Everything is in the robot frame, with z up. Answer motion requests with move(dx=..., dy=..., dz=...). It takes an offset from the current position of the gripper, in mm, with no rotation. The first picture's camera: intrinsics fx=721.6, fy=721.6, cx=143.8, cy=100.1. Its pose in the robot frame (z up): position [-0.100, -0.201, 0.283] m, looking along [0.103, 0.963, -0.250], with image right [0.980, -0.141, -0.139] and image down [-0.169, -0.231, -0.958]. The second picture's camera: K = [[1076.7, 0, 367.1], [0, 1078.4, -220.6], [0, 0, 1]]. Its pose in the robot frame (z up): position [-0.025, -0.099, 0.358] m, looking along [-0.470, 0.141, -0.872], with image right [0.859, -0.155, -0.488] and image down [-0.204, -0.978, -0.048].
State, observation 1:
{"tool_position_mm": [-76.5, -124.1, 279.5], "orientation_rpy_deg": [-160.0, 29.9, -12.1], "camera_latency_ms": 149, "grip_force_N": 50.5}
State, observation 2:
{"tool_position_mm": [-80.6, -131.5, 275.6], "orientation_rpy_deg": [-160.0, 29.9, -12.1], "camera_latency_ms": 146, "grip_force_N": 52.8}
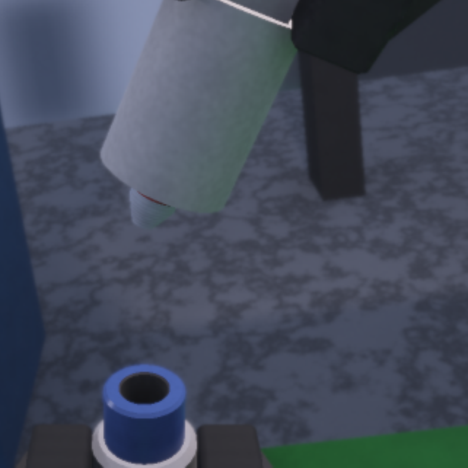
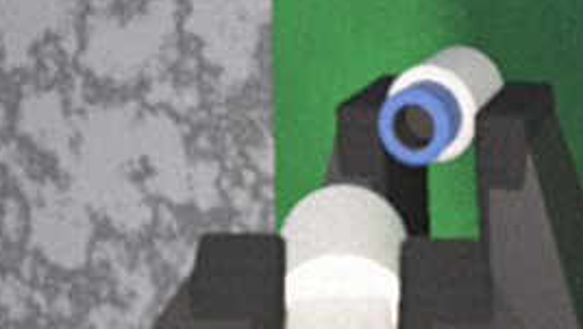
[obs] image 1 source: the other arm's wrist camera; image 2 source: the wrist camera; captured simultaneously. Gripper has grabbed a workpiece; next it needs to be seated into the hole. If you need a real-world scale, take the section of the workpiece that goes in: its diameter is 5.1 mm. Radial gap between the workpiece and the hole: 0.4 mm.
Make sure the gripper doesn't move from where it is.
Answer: move(dx=0.0, dy=0.0, dz=0.0)

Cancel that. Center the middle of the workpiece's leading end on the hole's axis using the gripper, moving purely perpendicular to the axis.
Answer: move(dx=1.0, dy=5.6, dz=0.0)

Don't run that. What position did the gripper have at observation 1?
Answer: [-76.5, -124.1, 279.5]
